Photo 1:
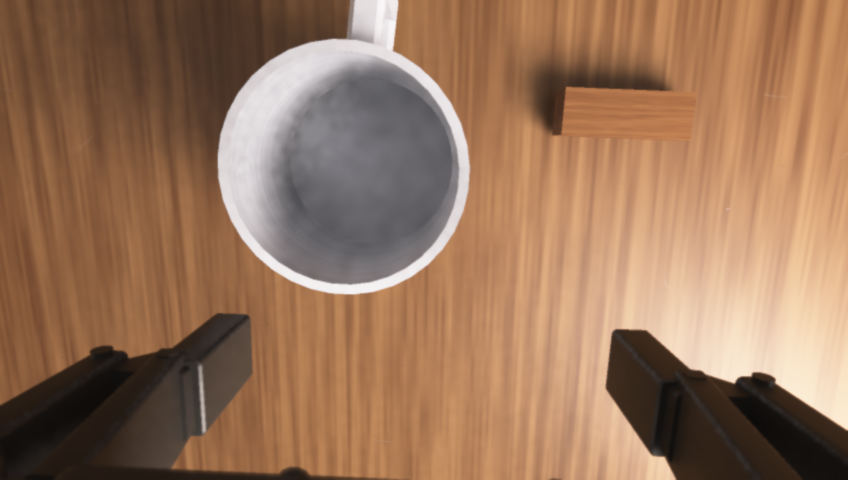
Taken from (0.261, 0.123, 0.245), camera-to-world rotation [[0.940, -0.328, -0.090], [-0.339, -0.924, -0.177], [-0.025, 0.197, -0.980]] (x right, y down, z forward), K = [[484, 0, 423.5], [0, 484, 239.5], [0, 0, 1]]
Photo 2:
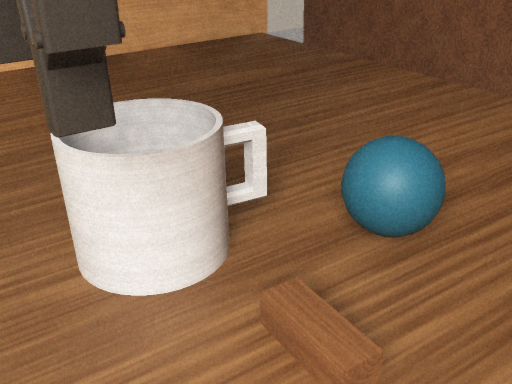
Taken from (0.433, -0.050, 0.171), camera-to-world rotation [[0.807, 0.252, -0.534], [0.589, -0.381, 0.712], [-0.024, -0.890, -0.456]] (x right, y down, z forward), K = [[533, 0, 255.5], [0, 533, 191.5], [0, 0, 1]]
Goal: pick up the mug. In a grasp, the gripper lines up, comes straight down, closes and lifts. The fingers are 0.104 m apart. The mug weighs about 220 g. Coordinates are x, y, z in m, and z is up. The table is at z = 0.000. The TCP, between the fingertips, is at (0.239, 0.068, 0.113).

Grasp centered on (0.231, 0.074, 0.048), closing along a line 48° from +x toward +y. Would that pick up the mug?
No.
